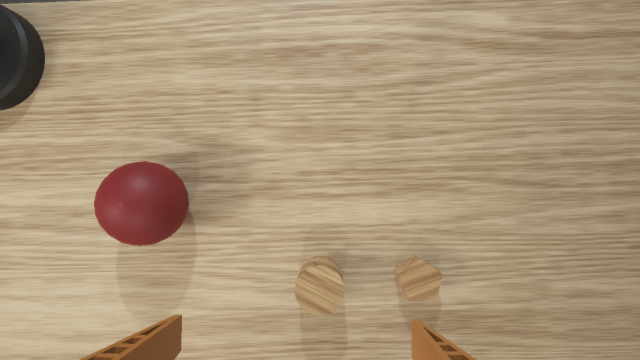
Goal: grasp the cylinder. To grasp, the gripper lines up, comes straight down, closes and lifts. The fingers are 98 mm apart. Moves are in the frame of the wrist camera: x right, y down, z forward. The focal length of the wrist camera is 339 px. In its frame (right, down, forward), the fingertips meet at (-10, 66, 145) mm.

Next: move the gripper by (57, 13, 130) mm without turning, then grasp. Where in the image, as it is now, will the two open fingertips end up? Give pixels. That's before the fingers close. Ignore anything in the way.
(317, 276) and (438, 278)

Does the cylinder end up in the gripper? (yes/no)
no
